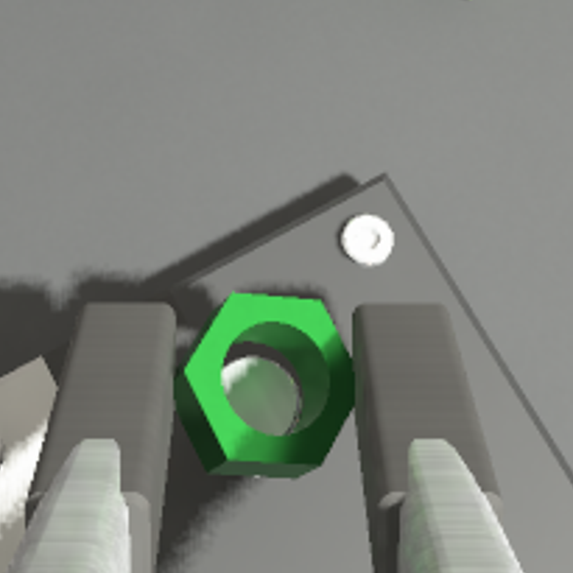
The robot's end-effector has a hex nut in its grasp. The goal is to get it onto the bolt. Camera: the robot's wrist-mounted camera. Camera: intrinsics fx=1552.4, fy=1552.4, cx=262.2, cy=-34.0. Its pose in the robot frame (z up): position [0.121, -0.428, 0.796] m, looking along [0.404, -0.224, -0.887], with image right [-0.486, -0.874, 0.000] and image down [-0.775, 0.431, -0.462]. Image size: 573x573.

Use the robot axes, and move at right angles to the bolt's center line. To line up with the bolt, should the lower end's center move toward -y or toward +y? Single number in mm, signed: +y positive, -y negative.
0.0
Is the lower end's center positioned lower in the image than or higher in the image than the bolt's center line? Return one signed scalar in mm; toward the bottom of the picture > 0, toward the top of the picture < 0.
-0.1
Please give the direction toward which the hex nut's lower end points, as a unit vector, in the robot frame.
[0.14, 0.24, -0.96]
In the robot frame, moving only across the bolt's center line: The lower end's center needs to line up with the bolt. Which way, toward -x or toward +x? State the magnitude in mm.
0.1 mm -x
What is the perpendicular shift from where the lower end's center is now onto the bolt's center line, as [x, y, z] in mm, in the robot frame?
[-0.1, 0.0, 0.0]
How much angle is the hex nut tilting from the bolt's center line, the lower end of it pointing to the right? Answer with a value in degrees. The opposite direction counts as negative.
-16
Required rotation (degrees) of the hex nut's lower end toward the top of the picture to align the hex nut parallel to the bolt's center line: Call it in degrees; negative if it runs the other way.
0
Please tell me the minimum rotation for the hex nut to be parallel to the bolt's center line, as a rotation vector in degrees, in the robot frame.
[-14, 8, 0]
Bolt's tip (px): (252, 402)
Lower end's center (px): (252, 395)
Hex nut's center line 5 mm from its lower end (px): (269, 382)
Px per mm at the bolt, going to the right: 12.1
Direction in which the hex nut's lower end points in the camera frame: [-0.28, 0.44, 0.85]
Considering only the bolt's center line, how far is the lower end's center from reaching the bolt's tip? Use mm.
Unclear from nearly end-on: probably 0 to 14 mm. A look from the side would help.
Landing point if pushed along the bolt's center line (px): (252, 400)
